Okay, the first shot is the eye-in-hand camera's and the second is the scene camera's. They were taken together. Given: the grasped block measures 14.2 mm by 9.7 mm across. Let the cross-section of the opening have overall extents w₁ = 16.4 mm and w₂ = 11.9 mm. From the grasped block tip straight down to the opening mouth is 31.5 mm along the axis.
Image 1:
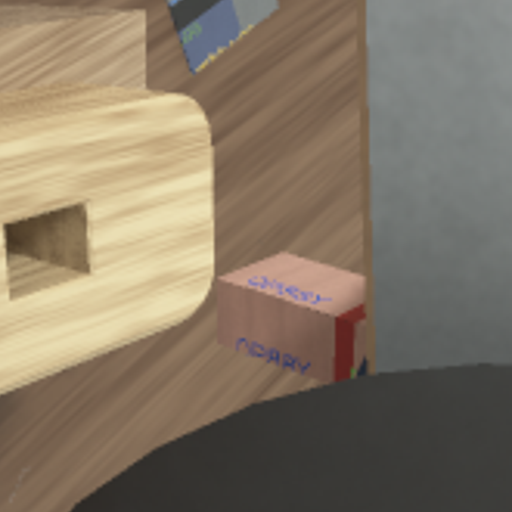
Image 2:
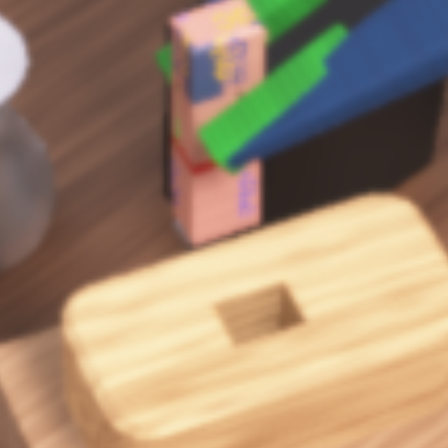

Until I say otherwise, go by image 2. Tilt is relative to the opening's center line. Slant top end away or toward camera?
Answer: toward
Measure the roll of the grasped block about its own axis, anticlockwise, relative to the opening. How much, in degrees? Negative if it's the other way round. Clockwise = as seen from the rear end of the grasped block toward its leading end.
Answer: +1
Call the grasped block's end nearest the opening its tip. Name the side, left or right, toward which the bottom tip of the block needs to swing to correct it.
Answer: left
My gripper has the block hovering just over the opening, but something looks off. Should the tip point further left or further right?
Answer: Further left.
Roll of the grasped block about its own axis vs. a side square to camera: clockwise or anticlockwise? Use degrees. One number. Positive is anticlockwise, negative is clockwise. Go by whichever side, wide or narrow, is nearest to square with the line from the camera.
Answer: +25
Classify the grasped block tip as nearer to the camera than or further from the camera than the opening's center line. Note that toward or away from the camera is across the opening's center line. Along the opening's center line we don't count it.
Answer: Nearer
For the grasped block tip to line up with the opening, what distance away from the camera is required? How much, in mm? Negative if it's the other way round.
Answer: +1.4
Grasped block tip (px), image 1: [246, 295]
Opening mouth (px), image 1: [50, 251]
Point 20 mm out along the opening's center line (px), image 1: [140, 275]
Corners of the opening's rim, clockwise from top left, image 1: [6, 225], [88, 202], [92, 275], [12, 302]
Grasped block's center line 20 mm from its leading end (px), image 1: [360, 333]
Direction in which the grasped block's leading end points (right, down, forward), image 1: [-0.84, -0.26, 0.49]
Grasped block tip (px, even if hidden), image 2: [215, 220]
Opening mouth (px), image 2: [259, 311]
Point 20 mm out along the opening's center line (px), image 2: [263, 253]
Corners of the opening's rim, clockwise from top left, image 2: [211, 301], [283, 278], [306, 320], [234, 345]
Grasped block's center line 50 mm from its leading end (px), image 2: [217, 37]
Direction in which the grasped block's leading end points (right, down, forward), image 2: [0.00, 0.59, 0.81]
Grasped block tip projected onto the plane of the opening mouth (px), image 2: [210, 313]
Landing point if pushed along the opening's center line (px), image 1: [97, 257]
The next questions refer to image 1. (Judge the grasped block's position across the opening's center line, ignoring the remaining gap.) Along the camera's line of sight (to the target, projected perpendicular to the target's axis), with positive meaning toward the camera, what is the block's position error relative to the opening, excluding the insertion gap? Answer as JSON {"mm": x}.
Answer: {"mm": -10.0}
